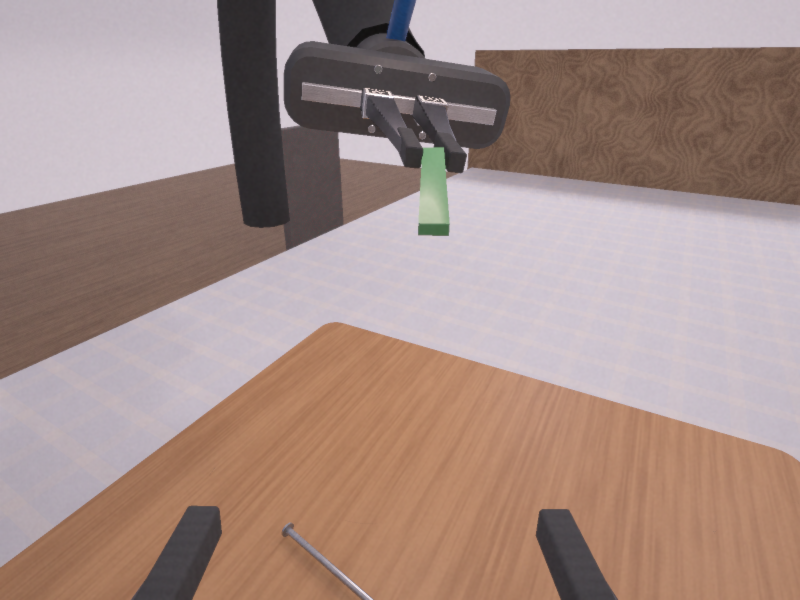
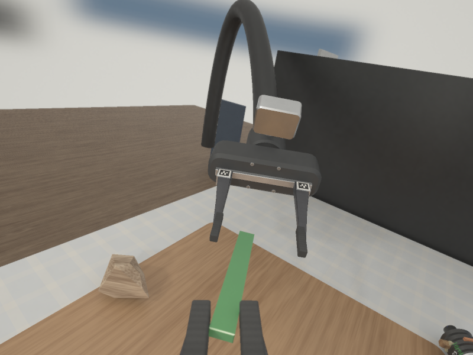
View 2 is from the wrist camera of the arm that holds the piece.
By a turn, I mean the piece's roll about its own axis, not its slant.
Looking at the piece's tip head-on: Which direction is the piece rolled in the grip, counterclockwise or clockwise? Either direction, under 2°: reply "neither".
Counterclockwise
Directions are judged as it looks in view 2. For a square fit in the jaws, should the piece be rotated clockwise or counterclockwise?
Counterclockwise
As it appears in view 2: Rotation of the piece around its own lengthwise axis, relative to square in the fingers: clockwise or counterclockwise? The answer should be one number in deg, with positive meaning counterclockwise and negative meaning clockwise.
-9
